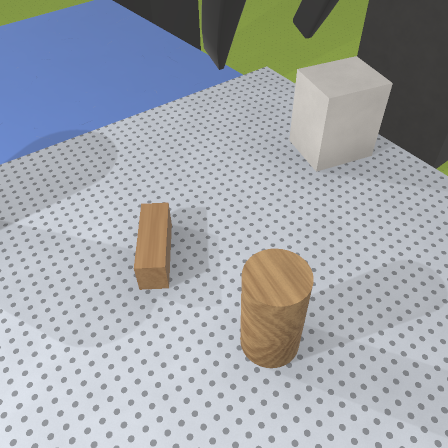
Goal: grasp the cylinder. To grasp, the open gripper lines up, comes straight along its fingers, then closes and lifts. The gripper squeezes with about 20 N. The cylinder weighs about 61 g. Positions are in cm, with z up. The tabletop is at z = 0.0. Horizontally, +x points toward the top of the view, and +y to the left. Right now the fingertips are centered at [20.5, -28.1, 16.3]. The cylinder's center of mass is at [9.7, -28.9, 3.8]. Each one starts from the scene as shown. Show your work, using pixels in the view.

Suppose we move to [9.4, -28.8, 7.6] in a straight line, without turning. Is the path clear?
Path of the gripper's tip: [259, 44] to [276, 279]
Height above the table: 16.3 cm to 7.6 cm
Nothing is in the way.
Answer: Yes.

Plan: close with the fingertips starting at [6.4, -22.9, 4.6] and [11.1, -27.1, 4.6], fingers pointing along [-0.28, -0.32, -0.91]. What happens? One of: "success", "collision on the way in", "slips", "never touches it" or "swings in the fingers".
Open fingertips: [174, 355] and [245, 285]
Their height above the table: 4.6 cm
Way in: a finger hits the cylinder at [250, 271].
Answer: collision on the way in

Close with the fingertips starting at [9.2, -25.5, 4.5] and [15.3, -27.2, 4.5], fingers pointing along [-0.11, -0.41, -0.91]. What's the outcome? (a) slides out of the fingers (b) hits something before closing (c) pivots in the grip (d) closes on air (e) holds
Open fingertips: [220, 313] and [244, 239]
Their height above the table: 4.5 cm
Way in: clear.
Between the pads: nothing. They close 0.3 cm to the side of it.
Answer: d

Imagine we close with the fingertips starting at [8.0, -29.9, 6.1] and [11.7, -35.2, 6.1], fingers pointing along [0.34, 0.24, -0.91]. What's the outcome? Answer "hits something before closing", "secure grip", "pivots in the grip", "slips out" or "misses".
Open fingertips: [296, 315] and [373, 263]
Their height above the table: 6.1 cm
Way in: a finger hits the cylinder at [299, 301].
Answer: hits something before closing

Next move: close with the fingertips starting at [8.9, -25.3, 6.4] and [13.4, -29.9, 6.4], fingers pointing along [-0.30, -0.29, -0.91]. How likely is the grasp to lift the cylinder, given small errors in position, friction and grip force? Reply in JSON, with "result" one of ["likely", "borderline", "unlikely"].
Open fingertips: [215, 300] and [286, 241]
Their height above the table: 6.4 cm
Way in: clear.
The fingers overlap it by 1.1 cm from their tips.
They meet a corner or a slope.
That's too steep for friction to hold.
Answer: {"result": "unlikely"}
